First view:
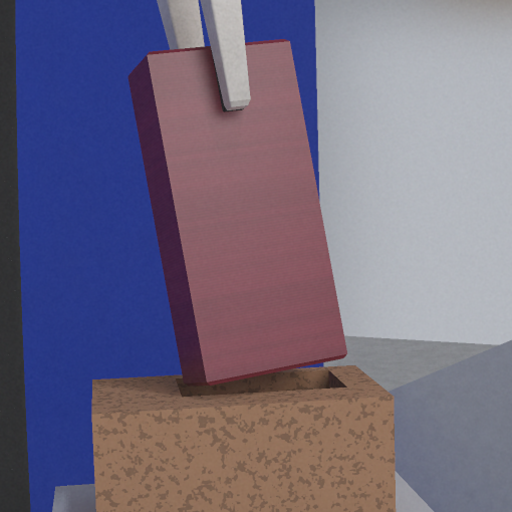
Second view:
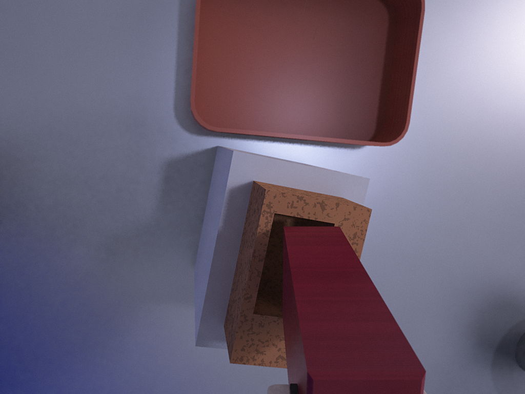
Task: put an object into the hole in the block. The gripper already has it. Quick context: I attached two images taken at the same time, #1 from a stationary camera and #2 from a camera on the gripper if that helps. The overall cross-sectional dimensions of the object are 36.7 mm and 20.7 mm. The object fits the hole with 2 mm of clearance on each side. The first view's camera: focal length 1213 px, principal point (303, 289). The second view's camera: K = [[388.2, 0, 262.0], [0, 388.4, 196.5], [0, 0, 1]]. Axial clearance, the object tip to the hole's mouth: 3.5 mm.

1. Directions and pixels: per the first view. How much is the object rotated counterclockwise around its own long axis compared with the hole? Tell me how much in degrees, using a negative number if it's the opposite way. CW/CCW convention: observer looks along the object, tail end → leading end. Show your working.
Across its leading end, its midline runs from (199, 385) to (329, 359)
Matched to the hole, that would run from (196, 385) to (333, 359)
So it's rolled about 12° counterclockwise
Final answer: 12

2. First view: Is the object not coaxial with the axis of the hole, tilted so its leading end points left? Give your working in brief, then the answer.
Leading end at (265, 372)
50 mm back along its center line: (229, 175)
If it were straight, that would be at (259, 170)
The difference has a component of 30.6 px left
At about 4.05 px/mm, that's 30.6 / 4.05 = 7.6 mm
Its tail end leans asin(7.6 / 50) = 9° that way, so its leading end points right
Final answer: No

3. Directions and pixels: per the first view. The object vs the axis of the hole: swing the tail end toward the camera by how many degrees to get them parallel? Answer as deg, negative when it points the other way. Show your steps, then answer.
If it were straight, the object would be seen about 80° from end-on
It's seen about 87° from end-on
Its tail end leans 87 - 80 = 7° away from the camera, so its leading end points toward the camera
Final answer: 7

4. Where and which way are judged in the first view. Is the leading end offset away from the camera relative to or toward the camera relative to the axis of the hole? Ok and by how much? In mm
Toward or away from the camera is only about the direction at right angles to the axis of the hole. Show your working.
The first view: leading end at (265, 372), hole at (258, 382)
The second view: leading end at (309, 270), hole at (294, 268)
Let g be the gap along the axis, d the offset away from the first view's camera, and s the offset to the right in the first view
s ≈ 1.7 mm
In the first view it looks 2.5 mm out along the axis: 0.98 g + 0.19 d = 2.5
In the second view it looks 4.3 mm out along the axis: 0.41 g - 0.76 d - 0.51 s = 4.3
Solving: g = 3.5 mm, d = -4.9 mm
Final answer: Toward, 4.9 mm
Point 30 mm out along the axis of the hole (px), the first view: (255, 264)
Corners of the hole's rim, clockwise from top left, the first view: (175, 378), (328, 370), (347, 387), (181, 396)
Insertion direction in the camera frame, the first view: [0.03, 0.99, 0.11]
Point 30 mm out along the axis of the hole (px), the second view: (318, 299)
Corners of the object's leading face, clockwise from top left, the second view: (285, 228), (336, 228), (332, 311), (284, 311)
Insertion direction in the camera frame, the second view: [-0.18, -0.15, 0.97]
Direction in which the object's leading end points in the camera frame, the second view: [0.00, -0.25, 0.97]
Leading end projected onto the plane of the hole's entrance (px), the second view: (307, 267)
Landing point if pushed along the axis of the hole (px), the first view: (265, 386)
